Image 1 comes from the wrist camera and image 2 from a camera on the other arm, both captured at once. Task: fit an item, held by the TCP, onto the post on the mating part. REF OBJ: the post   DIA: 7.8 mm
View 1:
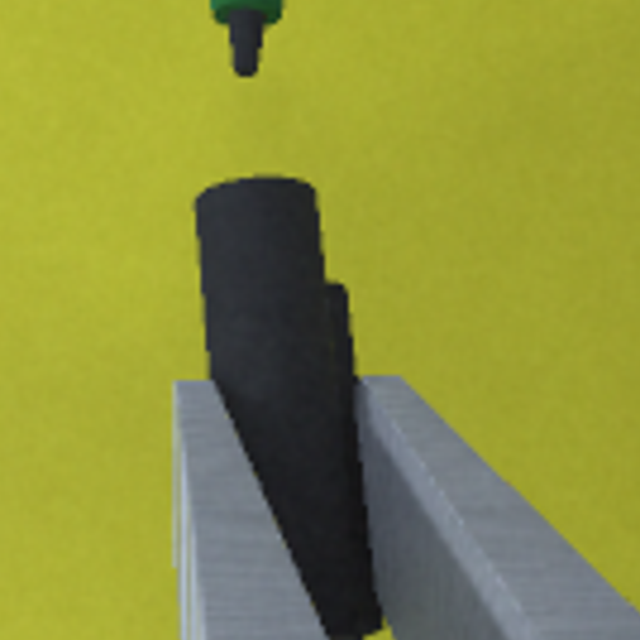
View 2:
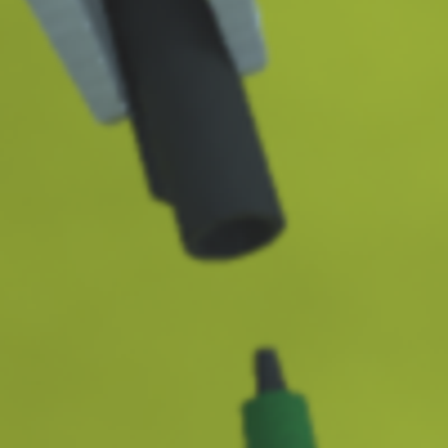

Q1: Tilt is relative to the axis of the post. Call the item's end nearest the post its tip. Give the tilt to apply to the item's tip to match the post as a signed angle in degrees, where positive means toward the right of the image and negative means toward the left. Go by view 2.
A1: -6°

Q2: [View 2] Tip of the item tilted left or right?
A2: Right

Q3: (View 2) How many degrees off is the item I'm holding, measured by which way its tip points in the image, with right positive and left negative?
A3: 6°

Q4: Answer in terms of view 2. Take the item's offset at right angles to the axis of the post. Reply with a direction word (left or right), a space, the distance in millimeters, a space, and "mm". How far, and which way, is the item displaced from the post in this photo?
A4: left 1.2 mm

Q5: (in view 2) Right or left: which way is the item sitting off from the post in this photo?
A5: left
